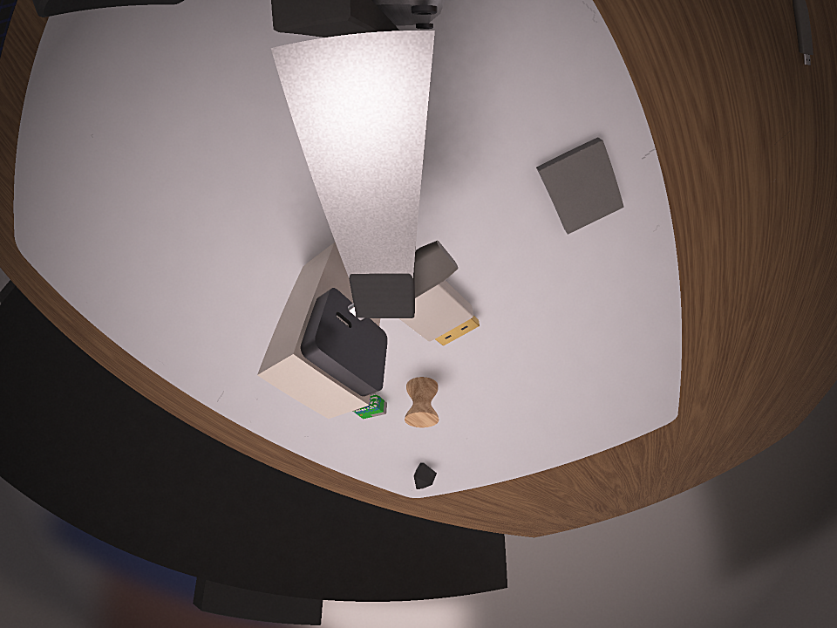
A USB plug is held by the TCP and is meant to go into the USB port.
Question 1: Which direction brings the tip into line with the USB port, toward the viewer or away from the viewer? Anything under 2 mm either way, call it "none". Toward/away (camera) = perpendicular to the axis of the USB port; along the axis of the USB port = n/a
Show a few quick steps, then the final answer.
Tip at [354, 313], USB port at [344, 319]
Gap along the axis ≈ 6.8 mm
Pushed straight in, it lands at [342, 321]
Its miss has a component of 2.0 px toward the viewer
Scale that way ≈ 1.53 px/mm
Offset = 2.0 / 1.53 = 1.3 mm
Answer: none

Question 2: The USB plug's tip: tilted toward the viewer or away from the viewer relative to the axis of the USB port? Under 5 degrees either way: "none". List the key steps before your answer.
If it were straight, the USB plug would be seen about 55° from end-on
It's seen about 58° from end-on
Its tail end leans 58 - 55 = 3° away from the viewer, so its tip points toward the viewer
Answer: none

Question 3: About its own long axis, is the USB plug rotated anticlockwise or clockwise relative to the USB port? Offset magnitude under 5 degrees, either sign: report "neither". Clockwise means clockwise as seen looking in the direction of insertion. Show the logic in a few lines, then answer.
Across its tip, its midline runs from [347, 307] to [362, 320]
Matched to the USB port, that would run from [347, 307] to [362, 320]
So it's rolled about 0°
Answer: neither

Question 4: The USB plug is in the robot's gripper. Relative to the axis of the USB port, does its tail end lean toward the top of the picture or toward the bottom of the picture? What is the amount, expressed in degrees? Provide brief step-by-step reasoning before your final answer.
Tip at [354, 313]
30 mm back along its center line: [418, 272]
If it were straight, that would be at [419, 277]
The difference has a component of 4.1 px toward the top of the picture
At about 2.97 px/mm, that's 4.1 / 2.97 = 1.4 mm
Its tail end leans asin(1.4 / 30) = 3° that way, so its tip points toward the bottom of the picture
Answer: 3 degrees up

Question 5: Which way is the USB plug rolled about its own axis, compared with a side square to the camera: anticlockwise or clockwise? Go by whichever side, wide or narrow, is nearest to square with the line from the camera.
Anticlockwise
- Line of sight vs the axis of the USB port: 53 degrees
